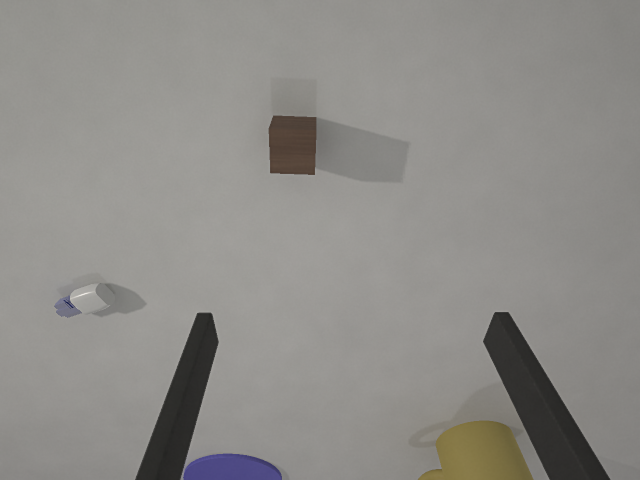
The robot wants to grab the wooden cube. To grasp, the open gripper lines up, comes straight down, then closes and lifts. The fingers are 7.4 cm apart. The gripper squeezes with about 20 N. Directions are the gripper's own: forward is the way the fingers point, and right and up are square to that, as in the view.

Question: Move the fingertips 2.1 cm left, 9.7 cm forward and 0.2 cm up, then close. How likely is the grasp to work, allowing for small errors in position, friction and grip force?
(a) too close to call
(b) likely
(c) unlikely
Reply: a
